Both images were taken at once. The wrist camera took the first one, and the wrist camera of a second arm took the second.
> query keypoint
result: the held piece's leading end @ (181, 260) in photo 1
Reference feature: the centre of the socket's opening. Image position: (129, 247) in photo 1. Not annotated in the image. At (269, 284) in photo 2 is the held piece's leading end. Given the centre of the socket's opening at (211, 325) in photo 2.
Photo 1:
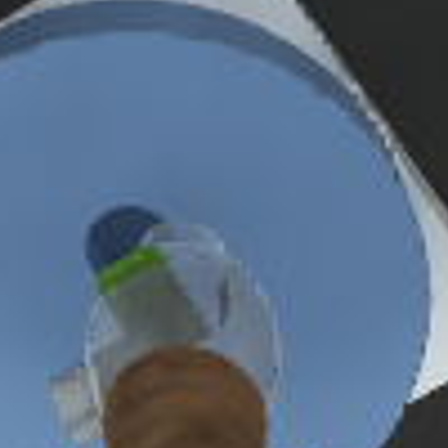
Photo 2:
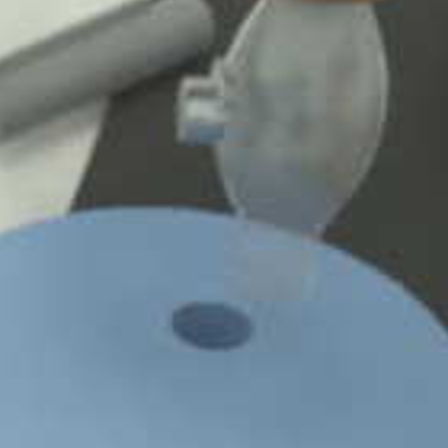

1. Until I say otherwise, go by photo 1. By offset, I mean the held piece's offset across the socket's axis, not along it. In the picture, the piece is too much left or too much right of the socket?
Too much right
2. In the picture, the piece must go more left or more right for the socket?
More left
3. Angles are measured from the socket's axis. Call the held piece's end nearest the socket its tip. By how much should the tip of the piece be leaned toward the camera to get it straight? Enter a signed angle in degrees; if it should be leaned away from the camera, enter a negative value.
6.6°
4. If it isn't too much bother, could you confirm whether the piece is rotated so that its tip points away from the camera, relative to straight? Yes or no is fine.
Yes
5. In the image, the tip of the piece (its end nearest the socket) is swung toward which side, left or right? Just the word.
right
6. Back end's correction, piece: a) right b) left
a
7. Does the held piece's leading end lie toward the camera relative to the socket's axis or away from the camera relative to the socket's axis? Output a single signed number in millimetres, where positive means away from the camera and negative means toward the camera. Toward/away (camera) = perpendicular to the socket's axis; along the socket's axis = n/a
-2
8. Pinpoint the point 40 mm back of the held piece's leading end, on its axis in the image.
(184, 422)
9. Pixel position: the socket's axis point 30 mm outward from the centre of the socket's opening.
(135, 383)
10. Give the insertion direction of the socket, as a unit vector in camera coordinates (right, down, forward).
[0.03, -0.26, 0.97]
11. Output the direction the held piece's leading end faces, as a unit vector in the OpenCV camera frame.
[0.07, -0.15, 0.99]
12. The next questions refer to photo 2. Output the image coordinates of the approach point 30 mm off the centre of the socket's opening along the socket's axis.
(242, 126)
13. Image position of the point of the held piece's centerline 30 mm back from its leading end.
(306, 64)
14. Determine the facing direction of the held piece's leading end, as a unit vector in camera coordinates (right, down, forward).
[-0.05, 0.87, 0.50]
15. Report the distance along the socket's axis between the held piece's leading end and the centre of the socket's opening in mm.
8 mm
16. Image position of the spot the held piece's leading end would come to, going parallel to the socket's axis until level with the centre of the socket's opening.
(260, 332)
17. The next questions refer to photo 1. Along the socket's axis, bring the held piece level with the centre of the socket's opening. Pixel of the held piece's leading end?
(178, 229)
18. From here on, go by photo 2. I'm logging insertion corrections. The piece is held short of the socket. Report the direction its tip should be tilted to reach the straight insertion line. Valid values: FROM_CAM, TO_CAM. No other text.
FROM_CAM
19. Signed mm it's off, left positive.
-6 mm
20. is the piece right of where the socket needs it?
yes
